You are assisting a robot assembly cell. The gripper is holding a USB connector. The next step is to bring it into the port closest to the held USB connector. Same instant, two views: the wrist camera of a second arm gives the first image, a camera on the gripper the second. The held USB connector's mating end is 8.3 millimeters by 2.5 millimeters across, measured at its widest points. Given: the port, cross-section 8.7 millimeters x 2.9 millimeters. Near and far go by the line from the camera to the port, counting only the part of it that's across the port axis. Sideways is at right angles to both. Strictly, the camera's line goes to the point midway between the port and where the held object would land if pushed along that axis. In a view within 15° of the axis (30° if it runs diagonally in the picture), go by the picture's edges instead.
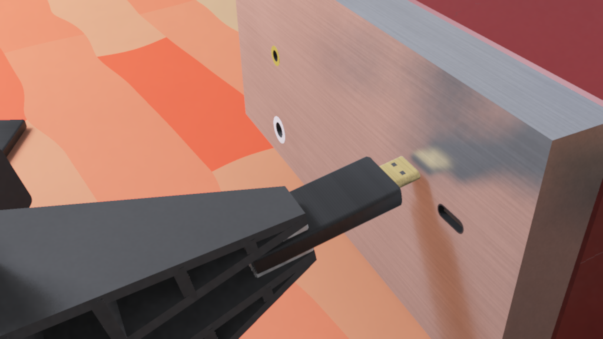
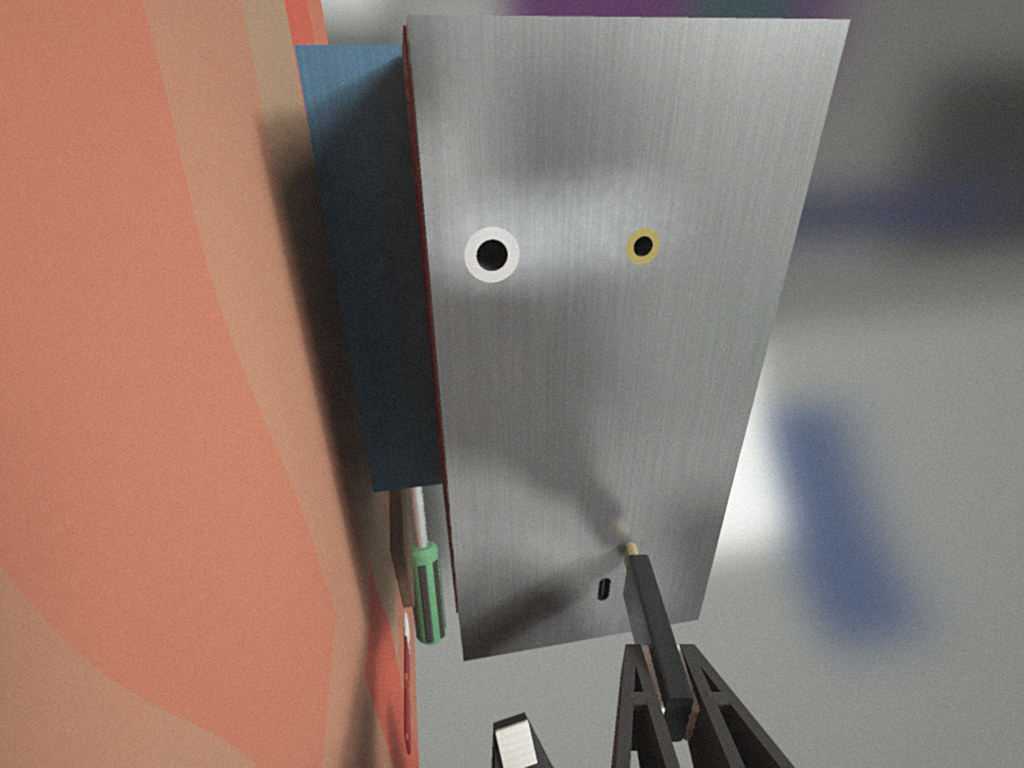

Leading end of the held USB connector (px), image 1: (410, 166)
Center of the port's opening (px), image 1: (450, 218)
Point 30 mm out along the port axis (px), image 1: (330, 261)
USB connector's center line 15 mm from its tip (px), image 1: (355, 193)
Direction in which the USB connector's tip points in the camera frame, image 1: [0.89, -0.40, 0.22]
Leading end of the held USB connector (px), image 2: (629, 553)
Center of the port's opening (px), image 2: (604, 589)
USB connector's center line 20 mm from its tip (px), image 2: (647, 618)
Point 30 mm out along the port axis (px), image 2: (647, 694)
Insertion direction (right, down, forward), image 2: [-0.18, -0.47, 0.86]
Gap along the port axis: 1 mm
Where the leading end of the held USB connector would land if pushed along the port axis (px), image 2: (627, 550)
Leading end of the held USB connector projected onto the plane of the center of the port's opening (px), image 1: (415, 165)

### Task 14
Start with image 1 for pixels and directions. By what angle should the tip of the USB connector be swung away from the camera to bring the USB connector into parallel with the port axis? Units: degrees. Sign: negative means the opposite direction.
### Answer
+8

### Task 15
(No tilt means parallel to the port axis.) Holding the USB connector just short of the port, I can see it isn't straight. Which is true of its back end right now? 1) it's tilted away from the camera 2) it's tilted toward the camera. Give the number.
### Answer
1

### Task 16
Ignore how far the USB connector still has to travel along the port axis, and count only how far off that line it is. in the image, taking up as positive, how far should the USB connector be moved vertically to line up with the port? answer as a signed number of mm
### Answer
-14 mm

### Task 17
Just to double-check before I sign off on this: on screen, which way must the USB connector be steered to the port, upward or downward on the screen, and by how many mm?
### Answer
Downward, 14 mm

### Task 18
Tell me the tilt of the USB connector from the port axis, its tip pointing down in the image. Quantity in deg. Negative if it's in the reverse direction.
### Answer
-7

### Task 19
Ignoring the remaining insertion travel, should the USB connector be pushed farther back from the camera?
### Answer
No.

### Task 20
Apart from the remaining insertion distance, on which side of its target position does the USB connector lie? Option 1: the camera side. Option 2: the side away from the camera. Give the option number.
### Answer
2

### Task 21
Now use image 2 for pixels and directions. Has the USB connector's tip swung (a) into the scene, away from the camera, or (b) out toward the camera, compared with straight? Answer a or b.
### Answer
a

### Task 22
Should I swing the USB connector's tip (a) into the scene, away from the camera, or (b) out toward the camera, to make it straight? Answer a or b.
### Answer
b
